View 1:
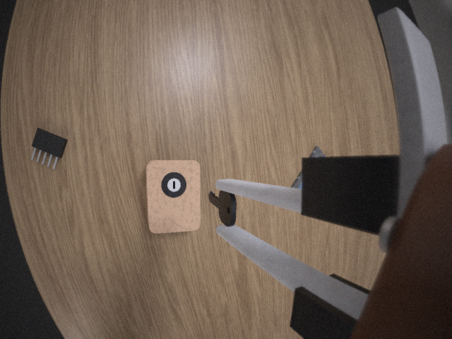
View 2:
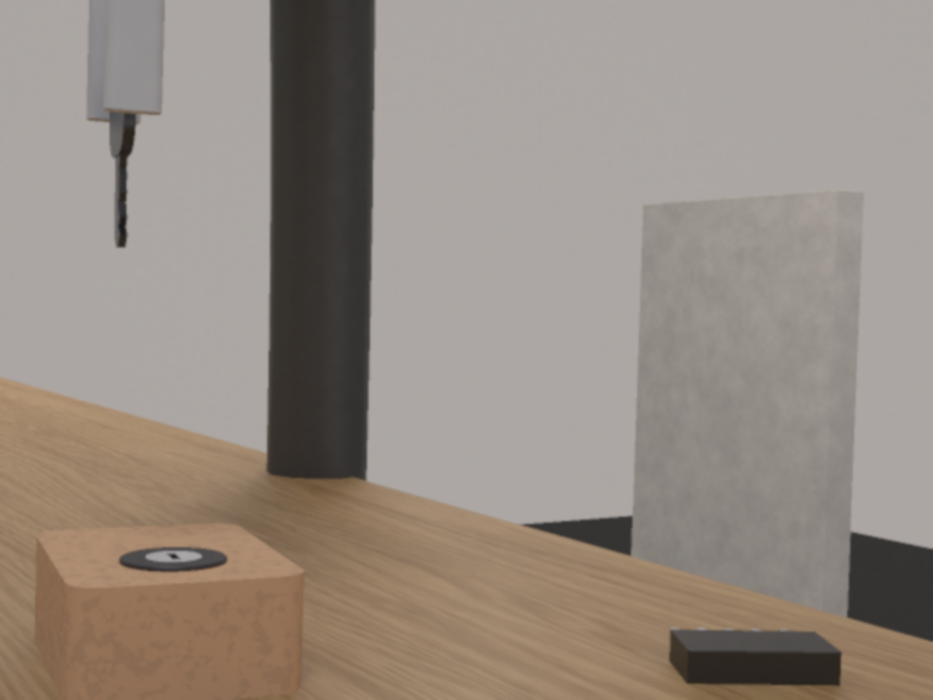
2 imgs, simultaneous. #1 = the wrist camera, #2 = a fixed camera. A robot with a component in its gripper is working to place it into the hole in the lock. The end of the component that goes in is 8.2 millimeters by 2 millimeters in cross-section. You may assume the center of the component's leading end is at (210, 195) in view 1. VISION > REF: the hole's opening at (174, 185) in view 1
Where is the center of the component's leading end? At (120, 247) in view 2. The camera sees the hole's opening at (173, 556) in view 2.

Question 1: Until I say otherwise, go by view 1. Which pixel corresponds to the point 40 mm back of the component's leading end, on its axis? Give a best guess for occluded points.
(230, 210)
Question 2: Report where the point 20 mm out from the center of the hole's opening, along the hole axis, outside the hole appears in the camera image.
(177, 187)
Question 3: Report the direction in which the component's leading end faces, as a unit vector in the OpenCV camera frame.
[-0.37, -0.10, 0.92]
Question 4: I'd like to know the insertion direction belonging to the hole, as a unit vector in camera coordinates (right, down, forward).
[-0.37, -0.05, 0.93]
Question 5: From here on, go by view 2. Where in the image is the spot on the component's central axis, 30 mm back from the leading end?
(122, 127)
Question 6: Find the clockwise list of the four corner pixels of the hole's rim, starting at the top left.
(166, 553), (174, 553), (181, 559), (172, 559)
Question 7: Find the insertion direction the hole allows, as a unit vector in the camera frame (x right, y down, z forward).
[-0.03, 1.00, 0.04]
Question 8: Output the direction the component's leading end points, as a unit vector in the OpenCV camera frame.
[-0.01, 1.00, -0.01]
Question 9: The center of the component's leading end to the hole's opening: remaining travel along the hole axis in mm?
78.7 mm
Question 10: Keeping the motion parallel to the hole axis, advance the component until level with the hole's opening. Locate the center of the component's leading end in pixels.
(114, 560)
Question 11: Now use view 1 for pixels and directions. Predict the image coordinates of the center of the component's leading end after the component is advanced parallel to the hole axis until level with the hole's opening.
(187, 183)
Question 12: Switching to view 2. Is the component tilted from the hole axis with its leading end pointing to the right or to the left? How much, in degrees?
0°
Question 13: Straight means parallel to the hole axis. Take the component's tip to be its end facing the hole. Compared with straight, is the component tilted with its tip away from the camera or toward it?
It's tilted with its tip toward the camera.
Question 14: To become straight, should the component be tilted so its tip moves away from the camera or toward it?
It should be tilted so its tip moves away from the camera.
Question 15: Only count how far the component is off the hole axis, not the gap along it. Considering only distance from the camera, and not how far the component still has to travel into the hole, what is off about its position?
It is too close to the camera
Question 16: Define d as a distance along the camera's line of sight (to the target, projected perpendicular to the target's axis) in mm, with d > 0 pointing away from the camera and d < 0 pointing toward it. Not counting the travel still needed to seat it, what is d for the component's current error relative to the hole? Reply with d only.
-3.6
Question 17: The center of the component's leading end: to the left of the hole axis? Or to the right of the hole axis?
left
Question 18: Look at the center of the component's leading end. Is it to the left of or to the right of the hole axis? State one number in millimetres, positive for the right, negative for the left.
-14.6
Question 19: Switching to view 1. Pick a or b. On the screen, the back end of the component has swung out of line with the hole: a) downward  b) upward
a
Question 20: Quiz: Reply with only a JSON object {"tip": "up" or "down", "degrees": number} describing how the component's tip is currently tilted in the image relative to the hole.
{"tip": "up", "degrees": 3}
